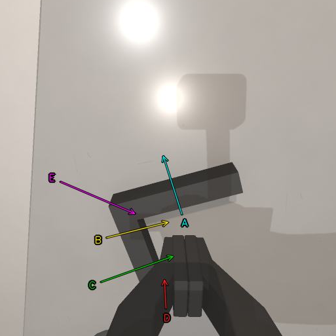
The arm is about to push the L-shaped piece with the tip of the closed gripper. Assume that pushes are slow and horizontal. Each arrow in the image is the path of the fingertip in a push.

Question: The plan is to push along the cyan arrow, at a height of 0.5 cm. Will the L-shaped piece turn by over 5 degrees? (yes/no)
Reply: yes
